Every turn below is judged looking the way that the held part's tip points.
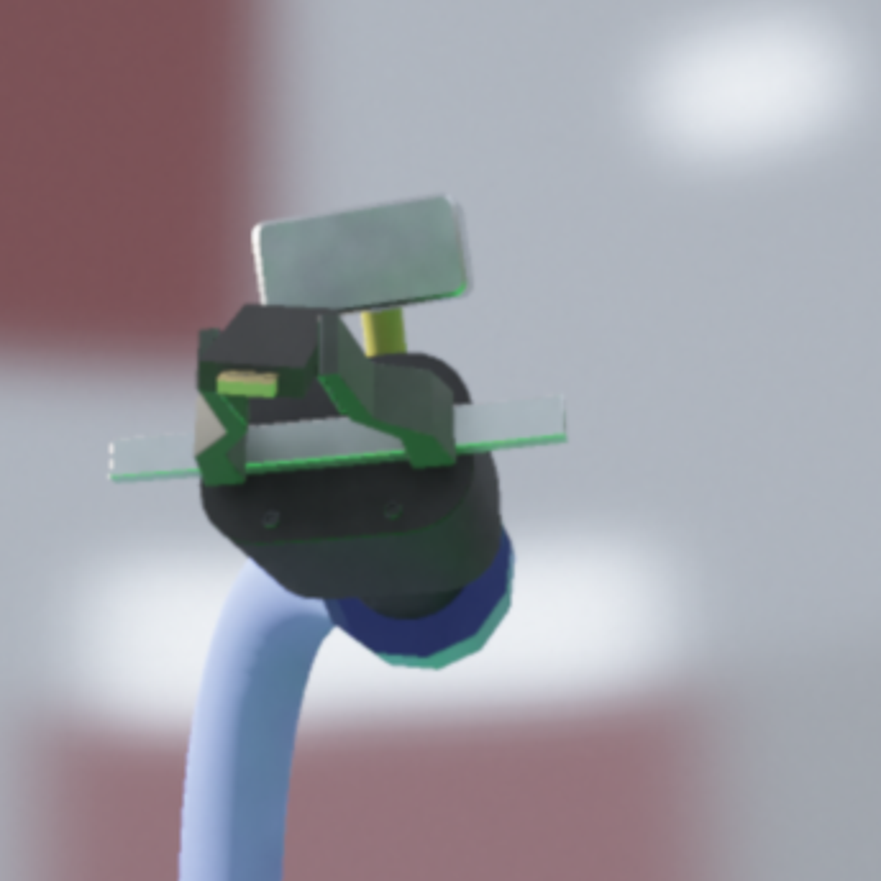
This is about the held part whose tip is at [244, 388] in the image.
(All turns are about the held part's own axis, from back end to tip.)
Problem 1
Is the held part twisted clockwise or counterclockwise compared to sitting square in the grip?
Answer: counterclockwise
